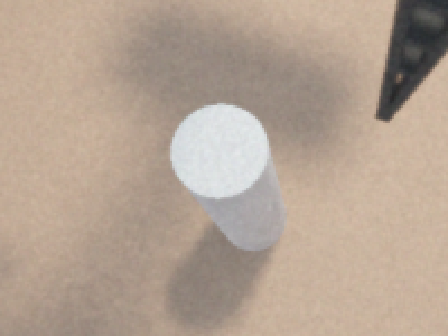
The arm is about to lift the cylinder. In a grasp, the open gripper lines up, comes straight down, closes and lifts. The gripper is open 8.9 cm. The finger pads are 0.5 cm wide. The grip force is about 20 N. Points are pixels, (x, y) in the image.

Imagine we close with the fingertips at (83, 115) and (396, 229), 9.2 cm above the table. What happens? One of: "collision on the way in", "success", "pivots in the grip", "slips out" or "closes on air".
success
